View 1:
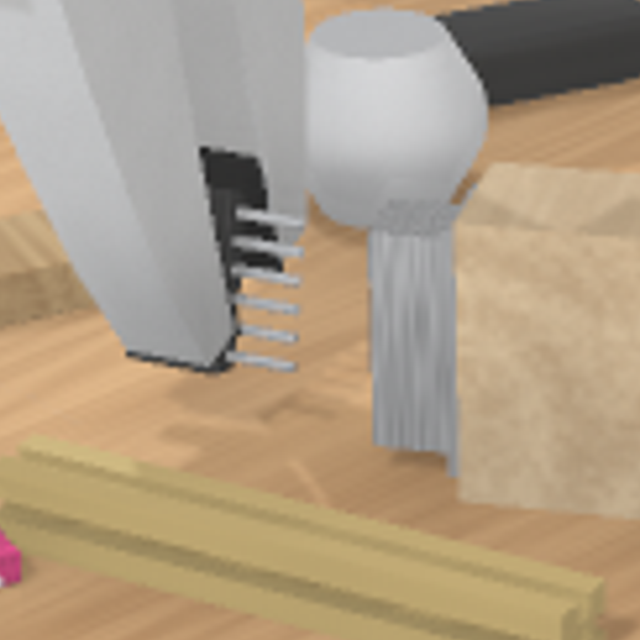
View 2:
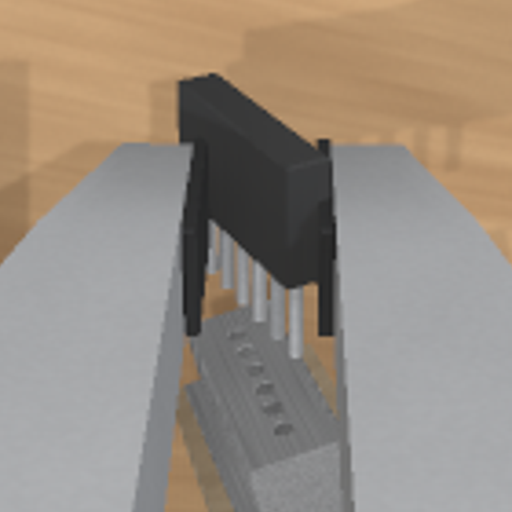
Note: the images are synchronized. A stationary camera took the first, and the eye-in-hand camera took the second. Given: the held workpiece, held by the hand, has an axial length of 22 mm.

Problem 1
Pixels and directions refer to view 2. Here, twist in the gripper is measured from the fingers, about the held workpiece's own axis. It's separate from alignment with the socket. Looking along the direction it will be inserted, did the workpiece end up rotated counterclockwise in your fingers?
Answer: Yes
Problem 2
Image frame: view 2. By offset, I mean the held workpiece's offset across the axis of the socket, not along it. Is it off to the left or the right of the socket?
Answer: right
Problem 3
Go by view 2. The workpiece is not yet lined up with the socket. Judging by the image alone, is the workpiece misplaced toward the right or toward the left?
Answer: Toward the right
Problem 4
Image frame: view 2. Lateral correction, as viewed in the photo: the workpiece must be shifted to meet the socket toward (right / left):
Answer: Left
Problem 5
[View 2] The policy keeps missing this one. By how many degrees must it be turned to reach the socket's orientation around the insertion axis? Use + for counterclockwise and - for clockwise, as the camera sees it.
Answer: -13°
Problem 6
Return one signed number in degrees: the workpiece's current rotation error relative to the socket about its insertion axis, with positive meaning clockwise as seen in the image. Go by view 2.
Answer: -13
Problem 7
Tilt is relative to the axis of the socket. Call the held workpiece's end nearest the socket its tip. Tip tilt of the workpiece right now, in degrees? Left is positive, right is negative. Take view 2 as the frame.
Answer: +12°
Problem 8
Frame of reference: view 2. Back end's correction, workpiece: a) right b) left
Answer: b
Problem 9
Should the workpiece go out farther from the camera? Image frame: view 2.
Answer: Yes
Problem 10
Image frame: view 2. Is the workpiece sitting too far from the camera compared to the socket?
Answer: No
